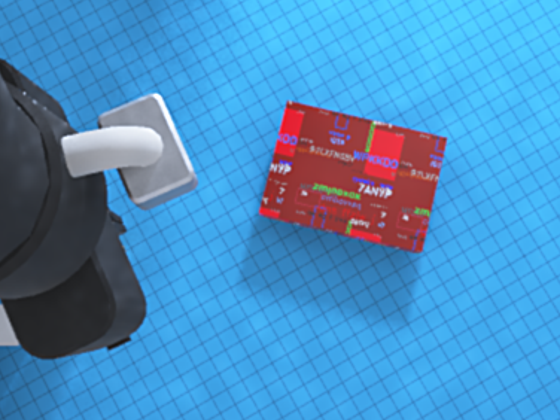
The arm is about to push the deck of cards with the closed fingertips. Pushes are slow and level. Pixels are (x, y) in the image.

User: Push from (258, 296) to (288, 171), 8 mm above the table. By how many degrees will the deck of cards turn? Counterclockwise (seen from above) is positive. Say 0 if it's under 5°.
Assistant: -31
